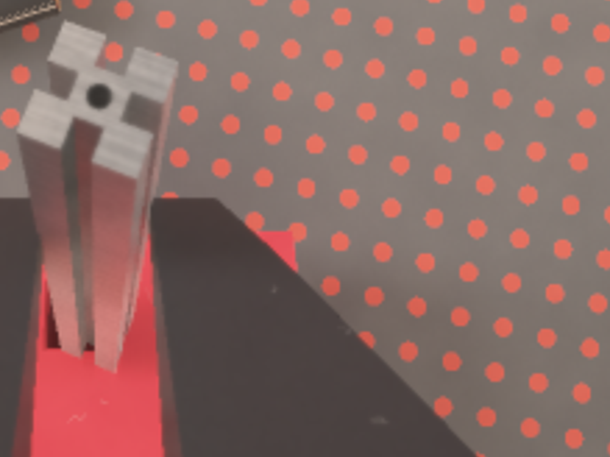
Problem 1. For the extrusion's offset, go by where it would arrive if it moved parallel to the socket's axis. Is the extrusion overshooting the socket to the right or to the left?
right
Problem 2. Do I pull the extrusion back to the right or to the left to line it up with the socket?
left
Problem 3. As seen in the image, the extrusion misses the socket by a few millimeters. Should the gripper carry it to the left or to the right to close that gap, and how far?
To the left, 3.9 mm
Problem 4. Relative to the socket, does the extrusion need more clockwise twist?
No.
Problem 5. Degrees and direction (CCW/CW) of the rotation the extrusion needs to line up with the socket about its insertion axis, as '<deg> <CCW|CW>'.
21.2 CCW
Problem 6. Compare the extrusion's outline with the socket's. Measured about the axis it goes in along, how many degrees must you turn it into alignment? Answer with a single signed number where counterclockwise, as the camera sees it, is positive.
+21.2 degrees
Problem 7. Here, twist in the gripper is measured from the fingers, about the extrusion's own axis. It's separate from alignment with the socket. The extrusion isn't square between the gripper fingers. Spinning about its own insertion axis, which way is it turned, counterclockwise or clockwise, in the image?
clockwise
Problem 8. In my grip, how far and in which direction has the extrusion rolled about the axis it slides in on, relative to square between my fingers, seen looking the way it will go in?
21.2° clockwise
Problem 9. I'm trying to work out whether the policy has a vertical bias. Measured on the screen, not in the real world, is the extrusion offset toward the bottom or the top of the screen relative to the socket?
Bottom
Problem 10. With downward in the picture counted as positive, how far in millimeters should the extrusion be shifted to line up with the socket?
-2.8 mm
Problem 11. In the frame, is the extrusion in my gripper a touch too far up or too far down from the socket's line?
down
